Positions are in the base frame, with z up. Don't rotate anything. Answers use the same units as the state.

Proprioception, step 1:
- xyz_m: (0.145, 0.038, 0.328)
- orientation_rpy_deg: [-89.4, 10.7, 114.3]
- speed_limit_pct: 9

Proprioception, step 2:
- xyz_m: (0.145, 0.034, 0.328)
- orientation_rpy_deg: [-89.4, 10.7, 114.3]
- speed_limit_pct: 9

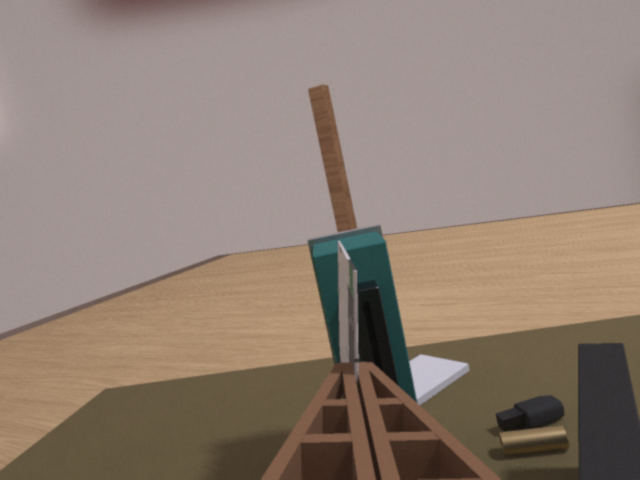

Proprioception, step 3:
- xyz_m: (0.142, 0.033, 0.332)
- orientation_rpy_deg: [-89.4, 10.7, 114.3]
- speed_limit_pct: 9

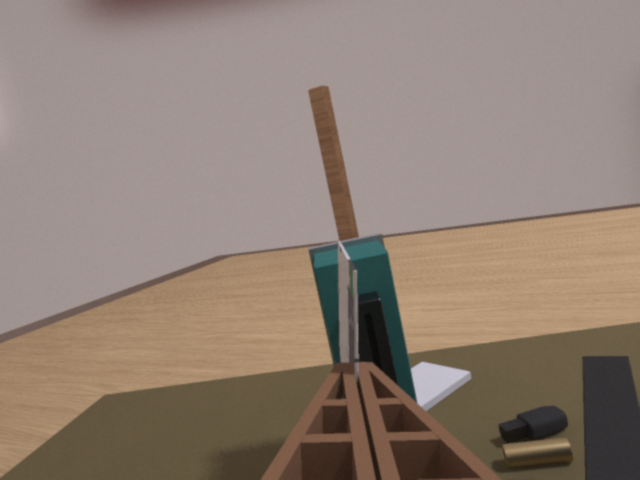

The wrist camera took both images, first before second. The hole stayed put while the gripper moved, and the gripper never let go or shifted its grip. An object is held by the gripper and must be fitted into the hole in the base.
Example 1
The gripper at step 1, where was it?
(0.145, 0.038, 0.328)
